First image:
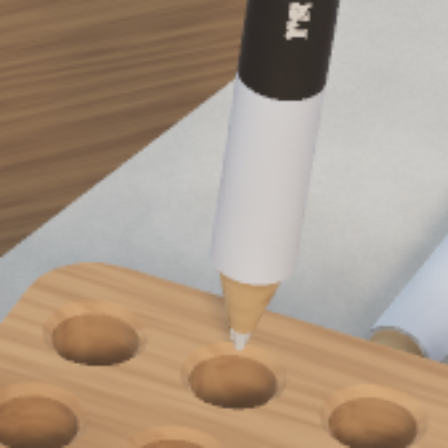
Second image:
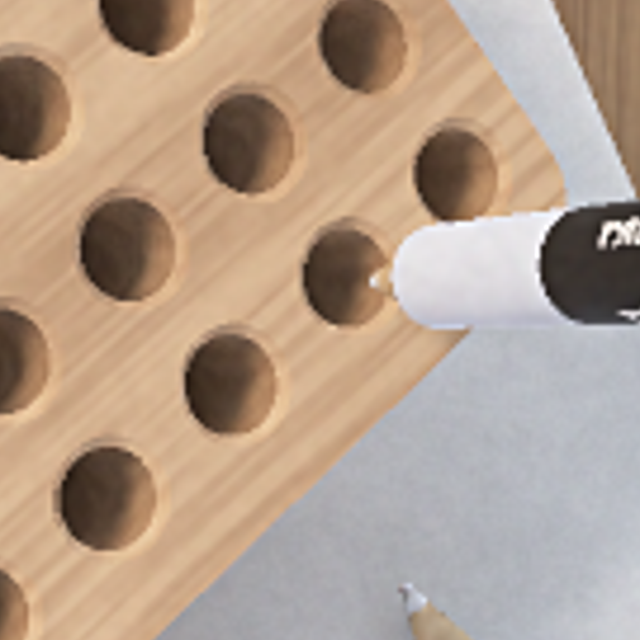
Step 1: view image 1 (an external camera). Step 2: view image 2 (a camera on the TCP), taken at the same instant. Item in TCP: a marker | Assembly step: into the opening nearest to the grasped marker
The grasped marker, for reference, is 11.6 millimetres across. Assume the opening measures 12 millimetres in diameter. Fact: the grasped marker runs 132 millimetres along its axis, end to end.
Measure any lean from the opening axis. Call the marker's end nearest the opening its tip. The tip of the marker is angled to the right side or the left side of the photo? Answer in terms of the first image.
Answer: It is angled to the left side.

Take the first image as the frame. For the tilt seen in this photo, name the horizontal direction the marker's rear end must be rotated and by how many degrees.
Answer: Left, 3°

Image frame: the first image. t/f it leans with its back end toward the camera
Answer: true

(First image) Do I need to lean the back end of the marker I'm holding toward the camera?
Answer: No.

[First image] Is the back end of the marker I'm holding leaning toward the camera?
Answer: Yes.

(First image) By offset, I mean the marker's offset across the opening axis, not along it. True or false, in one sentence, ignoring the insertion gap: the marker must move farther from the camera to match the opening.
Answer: False, it must not move farther from the camera.
